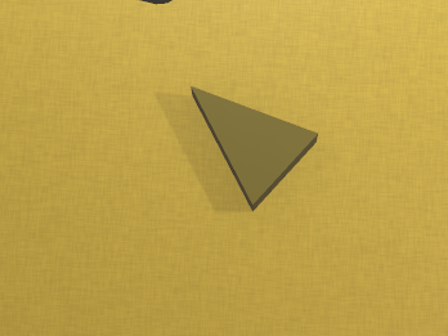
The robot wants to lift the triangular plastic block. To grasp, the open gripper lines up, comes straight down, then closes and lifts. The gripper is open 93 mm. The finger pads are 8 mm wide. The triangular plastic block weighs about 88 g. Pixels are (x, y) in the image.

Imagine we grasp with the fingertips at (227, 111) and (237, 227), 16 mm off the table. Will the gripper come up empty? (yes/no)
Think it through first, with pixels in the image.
Way in: a finger hits the triangular plastic block at (222, 105).
Answer: yes
